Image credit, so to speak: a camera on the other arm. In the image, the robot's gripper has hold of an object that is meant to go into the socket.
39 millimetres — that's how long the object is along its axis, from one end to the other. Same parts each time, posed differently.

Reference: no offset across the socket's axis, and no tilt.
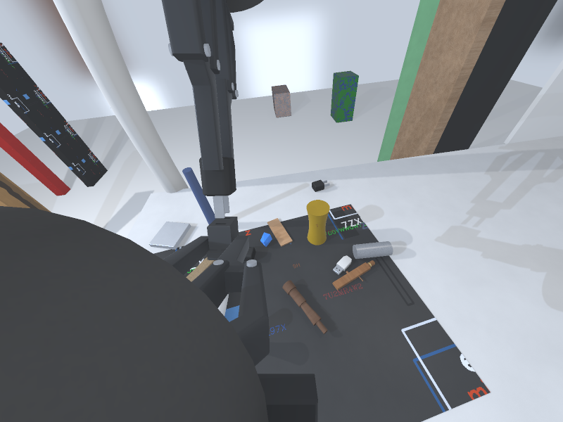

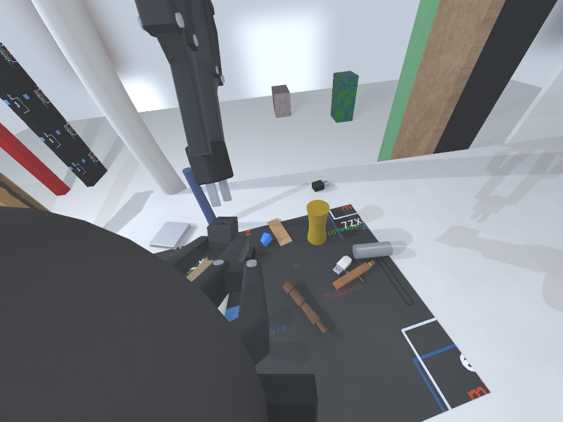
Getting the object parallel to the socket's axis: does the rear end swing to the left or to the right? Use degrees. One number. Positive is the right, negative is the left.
10

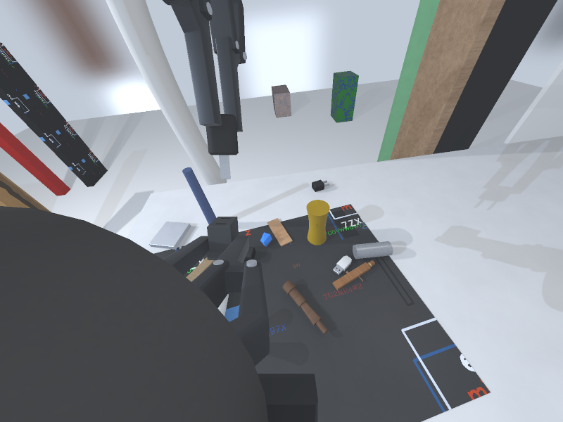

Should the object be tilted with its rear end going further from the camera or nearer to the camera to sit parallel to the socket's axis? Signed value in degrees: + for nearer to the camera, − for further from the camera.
0

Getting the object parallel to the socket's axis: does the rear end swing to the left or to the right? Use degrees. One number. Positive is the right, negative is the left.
0
